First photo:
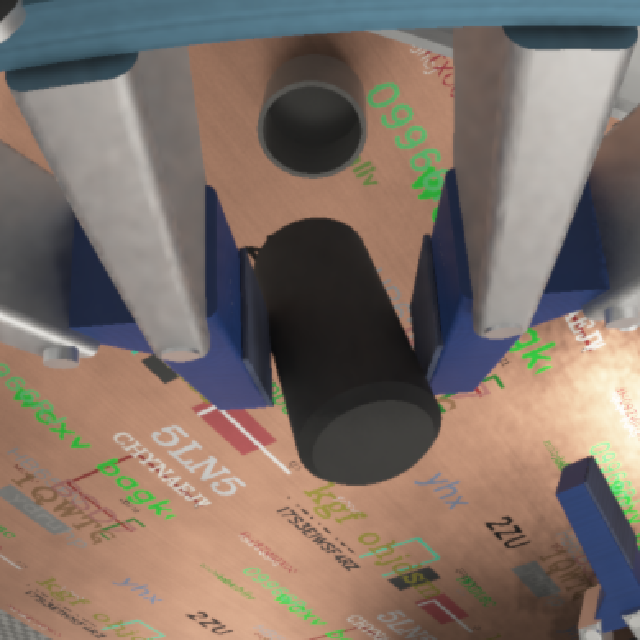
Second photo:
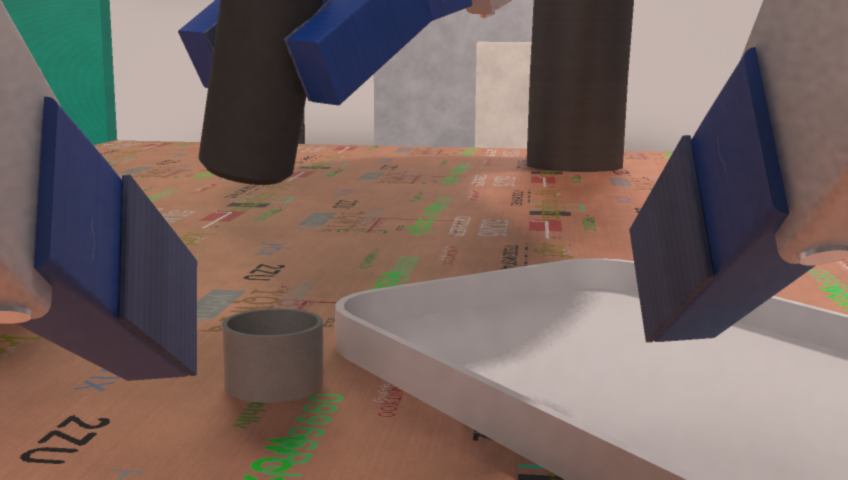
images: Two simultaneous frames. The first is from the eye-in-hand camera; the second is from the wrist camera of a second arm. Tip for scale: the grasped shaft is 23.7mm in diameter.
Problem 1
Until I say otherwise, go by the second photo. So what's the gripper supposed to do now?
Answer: Tilt the grasped shaft's tail end 10.1 deg left and 9.5 deg away from the camera, pivoting on its leading end. Shift the grasped shaft 6 mm right and 7 mm away from the camera. Then slide it straight in.
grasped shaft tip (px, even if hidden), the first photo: [309, 261]
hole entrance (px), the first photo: [312, 131]
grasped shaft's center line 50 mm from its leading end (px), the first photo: [372, 441]
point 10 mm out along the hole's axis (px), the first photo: [310, 150]
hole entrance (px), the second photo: [272, 321]
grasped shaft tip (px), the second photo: [245, 171]
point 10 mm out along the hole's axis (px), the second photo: [271, 285]
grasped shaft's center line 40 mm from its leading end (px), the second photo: [270, 12]
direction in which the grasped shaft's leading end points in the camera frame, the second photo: [-0.21, 0.92, 0.32]
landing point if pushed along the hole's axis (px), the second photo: [249, 329]
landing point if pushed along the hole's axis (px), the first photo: [316, 163]
